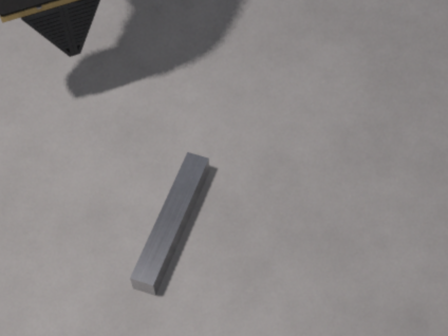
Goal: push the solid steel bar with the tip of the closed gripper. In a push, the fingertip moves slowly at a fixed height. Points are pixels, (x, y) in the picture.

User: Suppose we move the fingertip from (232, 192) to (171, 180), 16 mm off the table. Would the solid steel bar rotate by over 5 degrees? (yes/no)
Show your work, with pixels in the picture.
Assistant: In the picture, it goes mostly left.
The center of mass is at (172, 221).
The push's line passes above the center of mass.
Pushing left, above the center of mass, turns it counterclockwise.
Answer: yes
